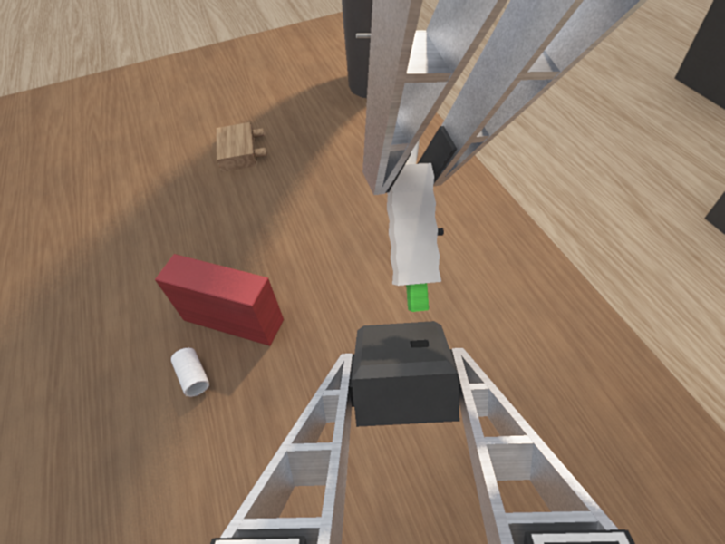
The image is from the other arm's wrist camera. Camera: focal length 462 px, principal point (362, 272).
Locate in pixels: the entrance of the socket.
(419, 343)
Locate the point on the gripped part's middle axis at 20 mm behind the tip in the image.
(412, 234)
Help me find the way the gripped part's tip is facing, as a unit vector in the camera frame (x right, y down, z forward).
[0.08, 1.00, 0.04]
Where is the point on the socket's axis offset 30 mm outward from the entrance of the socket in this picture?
(413, 236)
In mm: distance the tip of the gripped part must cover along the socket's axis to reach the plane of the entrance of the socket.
10.6 mm
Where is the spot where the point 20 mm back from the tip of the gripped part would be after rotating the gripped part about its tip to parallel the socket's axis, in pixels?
(414, 235)
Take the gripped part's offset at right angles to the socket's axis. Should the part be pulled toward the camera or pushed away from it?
pushed
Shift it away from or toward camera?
Away
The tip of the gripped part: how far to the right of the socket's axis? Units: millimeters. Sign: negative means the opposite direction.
0.2
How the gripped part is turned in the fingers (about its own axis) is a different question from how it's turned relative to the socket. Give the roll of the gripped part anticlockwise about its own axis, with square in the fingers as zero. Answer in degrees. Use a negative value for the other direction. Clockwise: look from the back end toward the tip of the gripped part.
-18
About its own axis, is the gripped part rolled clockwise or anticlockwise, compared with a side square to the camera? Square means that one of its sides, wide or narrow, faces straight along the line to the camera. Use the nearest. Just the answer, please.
anticlockwise
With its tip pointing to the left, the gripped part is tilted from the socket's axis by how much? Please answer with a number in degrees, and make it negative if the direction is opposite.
-1
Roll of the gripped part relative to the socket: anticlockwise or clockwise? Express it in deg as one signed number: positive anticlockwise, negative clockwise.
12
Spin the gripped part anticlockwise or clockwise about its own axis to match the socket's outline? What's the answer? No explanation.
clockwise
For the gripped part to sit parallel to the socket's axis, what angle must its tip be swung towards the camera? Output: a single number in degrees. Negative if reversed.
-13
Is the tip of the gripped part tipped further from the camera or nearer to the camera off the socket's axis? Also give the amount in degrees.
13 degrees nearer
